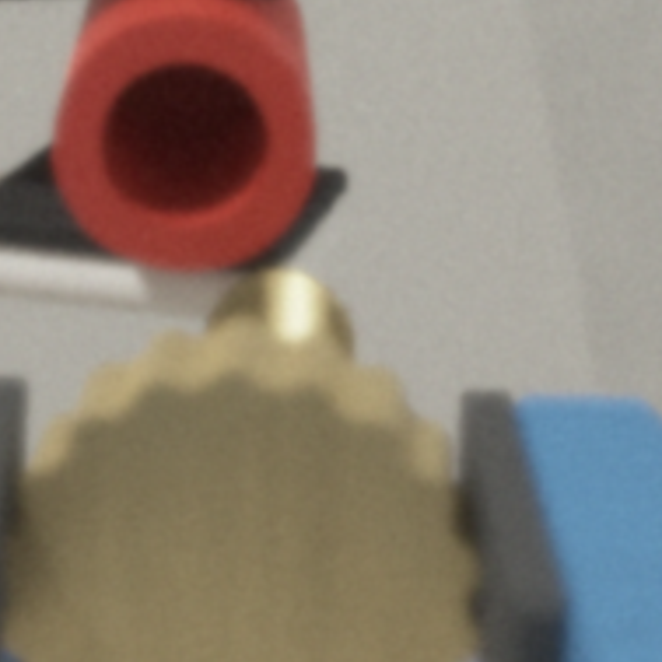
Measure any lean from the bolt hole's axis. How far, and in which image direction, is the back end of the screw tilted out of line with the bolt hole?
4° to the left

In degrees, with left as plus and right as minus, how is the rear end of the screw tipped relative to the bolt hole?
+4°

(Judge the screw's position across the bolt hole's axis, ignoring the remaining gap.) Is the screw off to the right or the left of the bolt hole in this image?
The right

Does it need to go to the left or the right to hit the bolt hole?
left

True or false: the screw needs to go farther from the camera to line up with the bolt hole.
False
